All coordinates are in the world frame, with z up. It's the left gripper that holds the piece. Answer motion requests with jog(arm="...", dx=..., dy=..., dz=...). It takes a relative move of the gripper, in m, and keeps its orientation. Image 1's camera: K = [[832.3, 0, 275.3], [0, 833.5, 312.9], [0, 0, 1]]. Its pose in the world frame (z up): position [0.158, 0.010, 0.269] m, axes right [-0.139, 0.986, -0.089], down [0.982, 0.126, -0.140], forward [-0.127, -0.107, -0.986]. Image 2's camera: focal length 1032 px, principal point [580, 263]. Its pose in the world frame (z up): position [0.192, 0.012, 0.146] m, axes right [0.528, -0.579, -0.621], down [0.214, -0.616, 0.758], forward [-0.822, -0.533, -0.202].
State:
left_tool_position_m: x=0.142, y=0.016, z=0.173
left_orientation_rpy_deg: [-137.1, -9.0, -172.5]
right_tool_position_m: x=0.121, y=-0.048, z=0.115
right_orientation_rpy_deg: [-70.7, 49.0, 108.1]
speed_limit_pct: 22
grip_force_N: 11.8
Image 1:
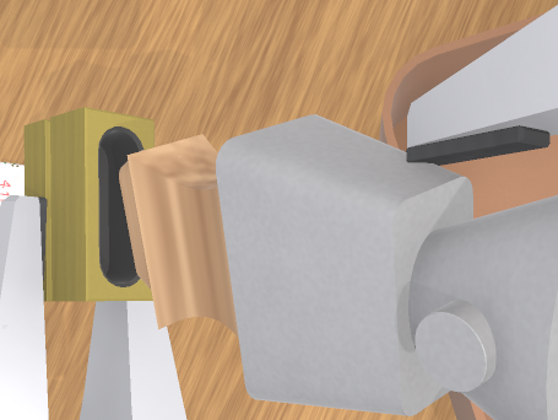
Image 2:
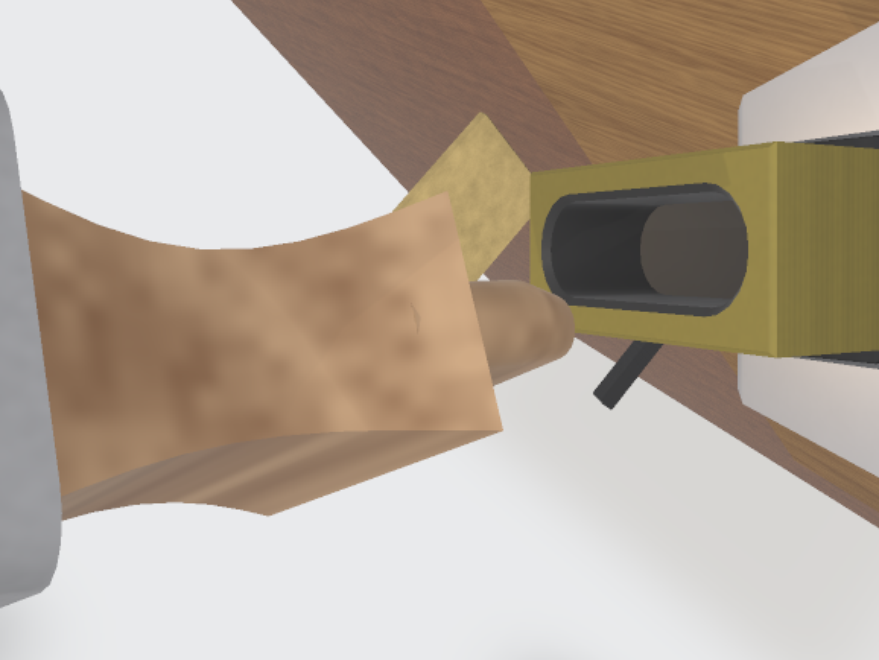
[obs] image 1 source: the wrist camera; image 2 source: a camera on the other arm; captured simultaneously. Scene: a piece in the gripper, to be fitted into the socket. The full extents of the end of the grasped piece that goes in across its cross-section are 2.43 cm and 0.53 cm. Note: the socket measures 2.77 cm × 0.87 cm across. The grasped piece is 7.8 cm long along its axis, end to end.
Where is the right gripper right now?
x=0.121, y=-0.048, z=0.115
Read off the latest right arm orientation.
[-70.7, 49.0, 108.1]
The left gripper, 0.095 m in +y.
jog(arm="left", dx=0.000, dy=0.095, dz=0.000)
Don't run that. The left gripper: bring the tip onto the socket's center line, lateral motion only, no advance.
jog(arm="left", dx=-0.006, dy=0.004, dz=-0.005)
